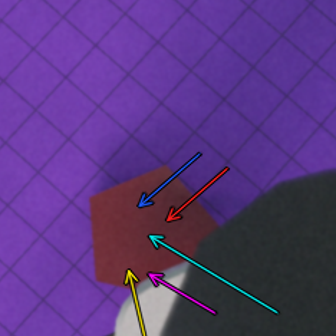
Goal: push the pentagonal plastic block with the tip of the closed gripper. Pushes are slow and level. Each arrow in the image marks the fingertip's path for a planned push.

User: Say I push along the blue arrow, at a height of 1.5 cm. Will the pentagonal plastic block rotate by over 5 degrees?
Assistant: Yes
